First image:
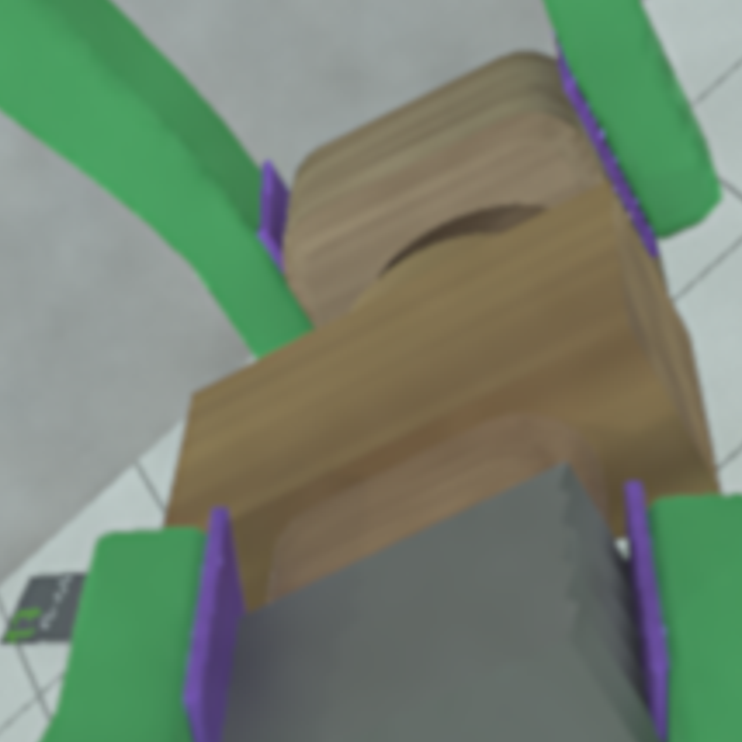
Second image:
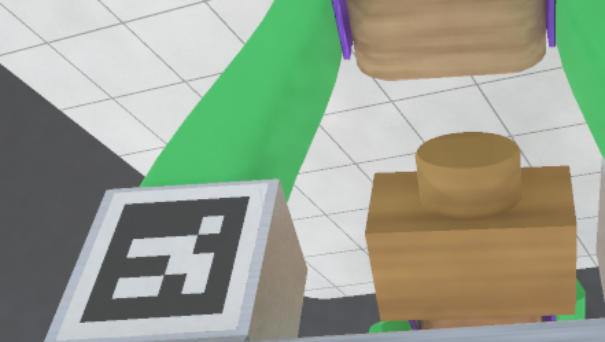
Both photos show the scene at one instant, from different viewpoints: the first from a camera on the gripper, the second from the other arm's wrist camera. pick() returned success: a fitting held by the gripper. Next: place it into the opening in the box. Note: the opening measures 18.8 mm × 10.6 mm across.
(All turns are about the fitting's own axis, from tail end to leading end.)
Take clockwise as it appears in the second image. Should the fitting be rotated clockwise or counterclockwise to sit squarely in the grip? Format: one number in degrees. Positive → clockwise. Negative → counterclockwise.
-25

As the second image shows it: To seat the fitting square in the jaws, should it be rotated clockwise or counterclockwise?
Counterclockwise

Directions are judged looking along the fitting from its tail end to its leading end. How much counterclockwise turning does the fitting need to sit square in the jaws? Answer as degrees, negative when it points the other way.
-25

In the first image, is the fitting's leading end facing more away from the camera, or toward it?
Away

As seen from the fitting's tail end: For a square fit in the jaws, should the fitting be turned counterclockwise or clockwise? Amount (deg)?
Clockwise, 25°
